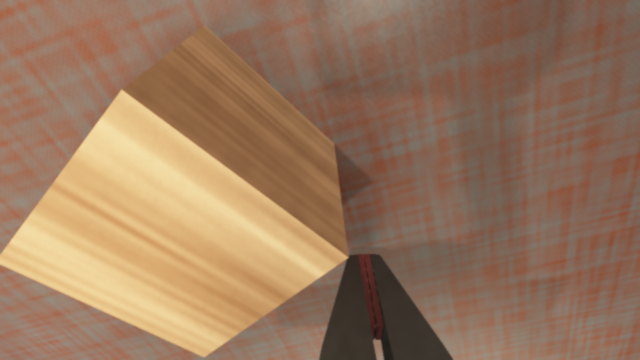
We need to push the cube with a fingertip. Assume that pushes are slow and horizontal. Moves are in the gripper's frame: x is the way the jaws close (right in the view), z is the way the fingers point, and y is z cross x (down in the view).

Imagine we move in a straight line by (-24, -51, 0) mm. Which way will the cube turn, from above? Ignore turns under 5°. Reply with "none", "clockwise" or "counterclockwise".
counterclockwise

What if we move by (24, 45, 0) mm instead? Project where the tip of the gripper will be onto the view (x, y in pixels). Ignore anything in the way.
(411, 330)

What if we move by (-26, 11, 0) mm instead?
(293, 281)

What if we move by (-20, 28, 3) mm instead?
(310, 303)
